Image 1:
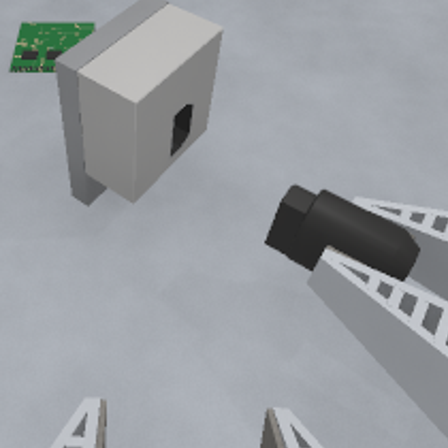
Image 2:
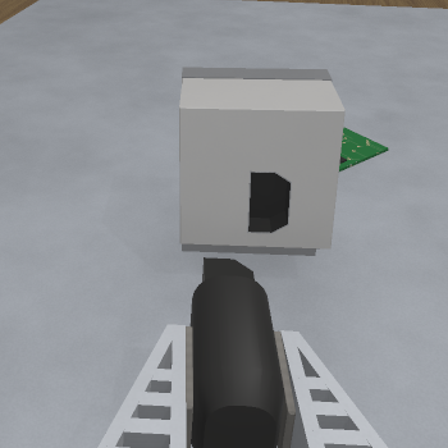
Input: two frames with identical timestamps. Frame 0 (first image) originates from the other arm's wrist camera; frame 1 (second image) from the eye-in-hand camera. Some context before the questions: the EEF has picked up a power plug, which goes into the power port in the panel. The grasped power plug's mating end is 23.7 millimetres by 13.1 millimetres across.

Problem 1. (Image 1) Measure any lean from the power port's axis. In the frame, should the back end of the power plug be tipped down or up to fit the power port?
down

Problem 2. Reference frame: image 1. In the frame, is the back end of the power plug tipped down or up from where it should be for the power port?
up

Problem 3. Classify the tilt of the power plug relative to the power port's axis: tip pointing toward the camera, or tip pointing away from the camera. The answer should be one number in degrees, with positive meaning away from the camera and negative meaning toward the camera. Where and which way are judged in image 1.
-1

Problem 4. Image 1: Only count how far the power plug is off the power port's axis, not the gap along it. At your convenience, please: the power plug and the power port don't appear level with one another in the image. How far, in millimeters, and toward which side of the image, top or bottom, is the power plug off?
Toward the bottom, 9 mm

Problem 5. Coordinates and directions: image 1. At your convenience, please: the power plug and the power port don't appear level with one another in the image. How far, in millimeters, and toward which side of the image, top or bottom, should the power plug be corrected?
Toward the top, 9 mm

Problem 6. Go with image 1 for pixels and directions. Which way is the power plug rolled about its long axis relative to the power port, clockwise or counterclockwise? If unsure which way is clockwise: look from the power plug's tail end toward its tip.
Clockwise

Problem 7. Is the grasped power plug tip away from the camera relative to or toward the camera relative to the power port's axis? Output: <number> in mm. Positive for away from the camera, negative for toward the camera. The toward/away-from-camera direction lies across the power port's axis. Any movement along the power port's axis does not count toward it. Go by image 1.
-15

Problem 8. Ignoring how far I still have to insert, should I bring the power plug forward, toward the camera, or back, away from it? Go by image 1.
I should bring it back.
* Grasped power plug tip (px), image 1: (280, 211)
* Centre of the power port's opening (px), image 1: (181, 128)
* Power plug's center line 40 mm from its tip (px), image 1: (397, 272)
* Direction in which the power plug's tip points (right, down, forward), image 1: [-0.81, -0.45, 0.38]
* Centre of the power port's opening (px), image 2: (269, 203)
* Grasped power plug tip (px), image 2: (225, 294)
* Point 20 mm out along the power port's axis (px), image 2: (275, 239)
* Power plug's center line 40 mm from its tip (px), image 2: (237, 436)
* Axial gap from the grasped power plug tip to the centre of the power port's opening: 52 mm
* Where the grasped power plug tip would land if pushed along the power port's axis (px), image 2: (222, 188)
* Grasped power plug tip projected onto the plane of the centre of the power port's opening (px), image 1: (158, 142)
